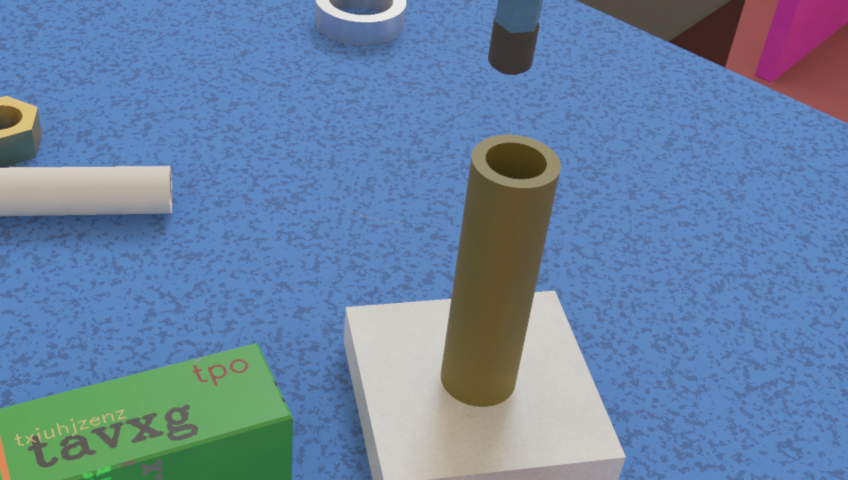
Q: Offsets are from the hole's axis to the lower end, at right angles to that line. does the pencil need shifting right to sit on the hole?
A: yes
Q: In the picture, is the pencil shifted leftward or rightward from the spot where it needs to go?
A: It's shifted leftward.
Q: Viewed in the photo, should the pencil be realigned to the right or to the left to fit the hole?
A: Right
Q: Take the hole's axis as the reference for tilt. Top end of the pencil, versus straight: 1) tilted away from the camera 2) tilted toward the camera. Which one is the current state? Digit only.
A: 2
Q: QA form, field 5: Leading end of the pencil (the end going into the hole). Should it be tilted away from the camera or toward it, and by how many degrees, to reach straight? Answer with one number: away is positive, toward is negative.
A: -9°
